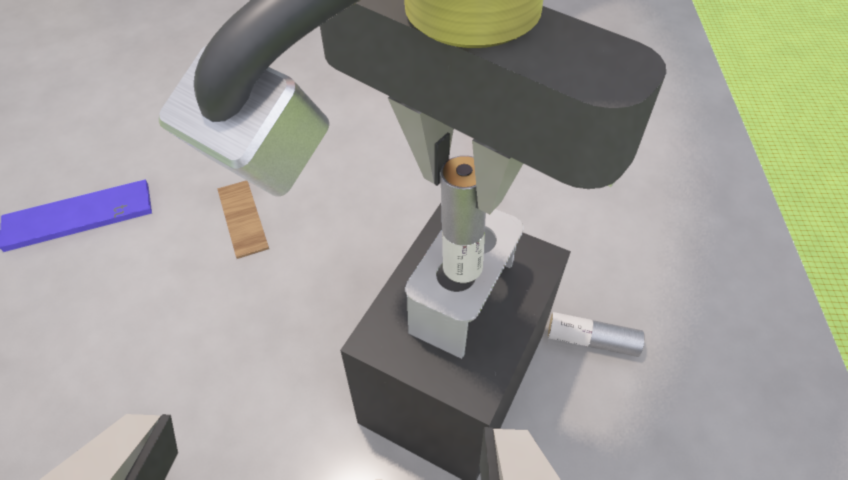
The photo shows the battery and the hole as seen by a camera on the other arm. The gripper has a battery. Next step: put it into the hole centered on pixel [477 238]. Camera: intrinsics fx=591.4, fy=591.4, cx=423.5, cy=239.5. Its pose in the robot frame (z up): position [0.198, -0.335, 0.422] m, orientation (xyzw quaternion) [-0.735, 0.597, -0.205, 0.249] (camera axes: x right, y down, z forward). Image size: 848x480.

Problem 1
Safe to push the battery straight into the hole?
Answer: No. Swing the battery's upper end 2.8° to the right, pivoting on its tip. Move the battery 6 mm to the right and 26 mm away from the viewer. Then push it straight in.

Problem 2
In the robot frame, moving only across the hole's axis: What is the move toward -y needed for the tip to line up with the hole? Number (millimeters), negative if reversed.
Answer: 5

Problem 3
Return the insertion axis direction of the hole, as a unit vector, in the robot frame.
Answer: [0.00, 0.00, -1.00]
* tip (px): (462, 266)
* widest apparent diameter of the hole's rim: 38 px
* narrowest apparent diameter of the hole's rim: 30 px
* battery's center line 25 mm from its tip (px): (463, 236)
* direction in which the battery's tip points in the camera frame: [0.04, 0.63, 0.78]
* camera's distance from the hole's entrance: 33.5 cm
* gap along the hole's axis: 8 mm
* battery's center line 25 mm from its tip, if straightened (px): (465, 237)
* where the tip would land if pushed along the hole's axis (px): (462, 274)
